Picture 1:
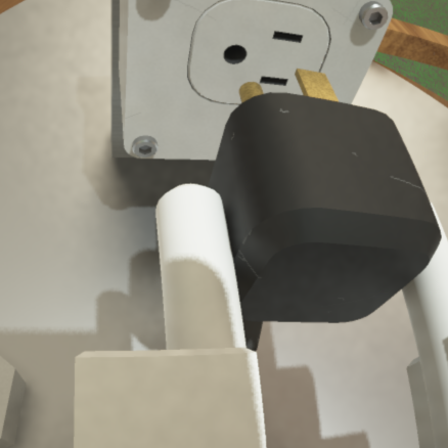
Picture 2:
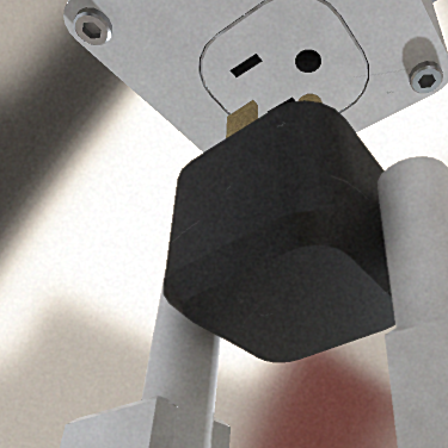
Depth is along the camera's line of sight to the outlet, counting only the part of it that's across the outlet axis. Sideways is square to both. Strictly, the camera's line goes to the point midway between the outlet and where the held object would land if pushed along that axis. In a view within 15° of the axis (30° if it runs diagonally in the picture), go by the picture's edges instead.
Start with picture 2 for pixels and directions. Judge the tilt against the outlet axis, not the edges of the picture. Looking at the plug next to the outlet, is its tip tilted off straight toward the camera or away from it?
Its tip is tilted off away from the camera.
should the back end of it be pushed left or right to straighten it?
left
